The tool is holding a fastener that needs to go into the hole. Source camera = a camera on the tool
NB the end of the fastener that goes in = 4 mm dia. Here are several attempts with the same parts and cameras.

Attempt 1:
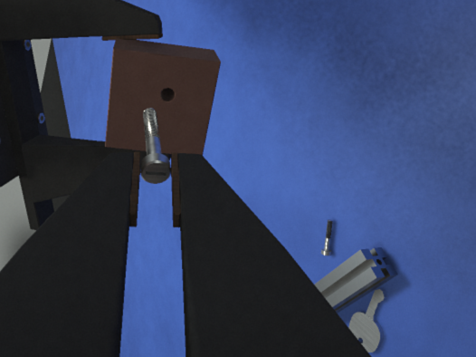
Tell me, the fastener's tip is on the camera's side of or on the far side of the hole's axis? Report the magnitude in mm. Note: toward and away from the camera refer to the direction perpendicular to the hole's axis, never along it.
Camera's side, 3.4 mm
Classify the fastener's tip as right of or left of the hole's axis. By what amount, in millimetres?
Left, 6.1 mm

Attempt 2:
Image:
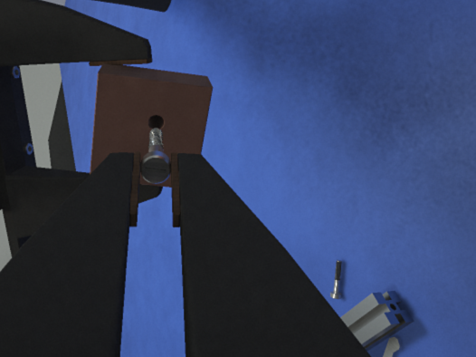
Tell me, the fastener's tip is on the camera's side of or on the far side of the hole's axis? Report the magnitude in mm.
0.0 mm
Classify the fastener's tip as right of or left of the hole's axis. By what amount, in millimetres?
0.0 mm

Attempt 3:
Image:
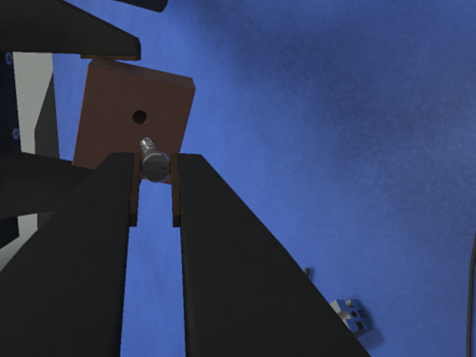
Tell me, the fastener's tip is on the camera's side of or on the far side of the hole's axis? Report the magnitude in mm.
Far side, 2.0 mm
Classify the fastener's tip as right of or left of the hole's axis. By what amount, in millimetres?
Right, 3.0 mm

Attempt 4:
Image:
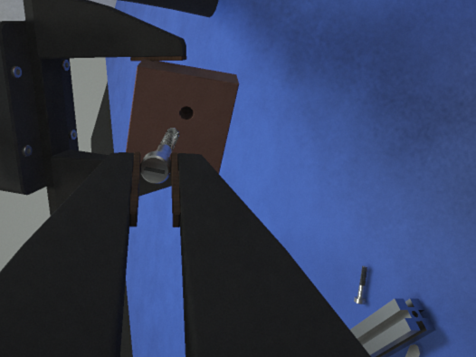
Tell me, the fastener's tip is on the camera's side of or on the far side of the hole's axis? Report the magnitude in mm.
Camera's side, 1.3 mm
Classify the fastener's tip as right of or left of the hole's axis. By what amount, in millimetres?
Left, 3.0 mm

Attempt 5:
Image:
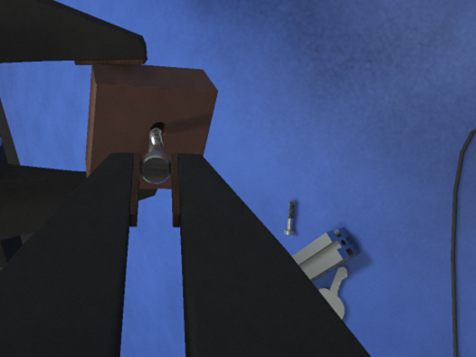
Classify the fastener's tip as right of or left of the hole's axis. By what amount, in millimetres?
Left, 1.3 mm
